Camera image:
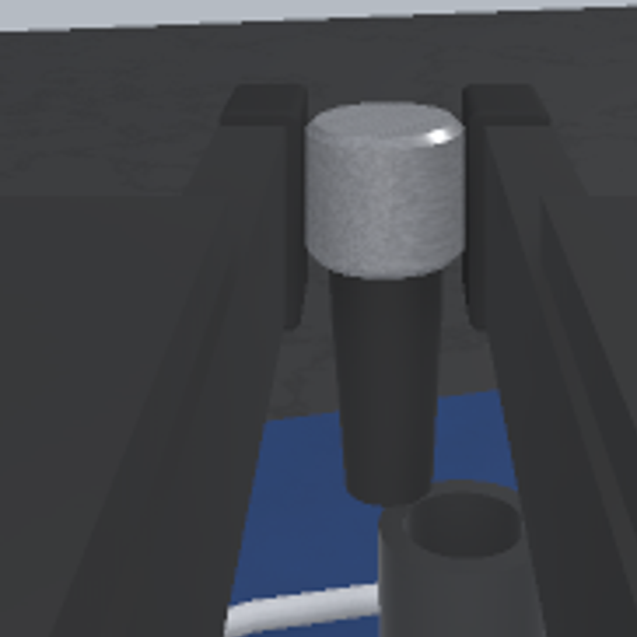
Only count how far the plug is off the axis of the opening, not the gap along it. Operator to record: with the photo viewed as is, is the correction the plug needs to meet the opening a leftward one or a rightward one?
Rightward
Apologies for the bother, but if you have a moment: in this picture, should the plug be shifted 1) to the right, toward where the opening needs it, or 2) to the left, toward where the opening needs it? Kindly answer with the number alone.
1
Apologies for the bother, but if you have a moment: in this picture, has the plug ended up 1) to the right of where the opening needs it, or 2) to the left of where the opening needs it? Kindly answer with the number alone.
2
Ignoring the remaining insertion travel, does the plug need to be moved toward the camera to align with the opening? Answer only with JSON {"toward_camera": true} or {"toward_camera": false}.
{"toward_camera": true}
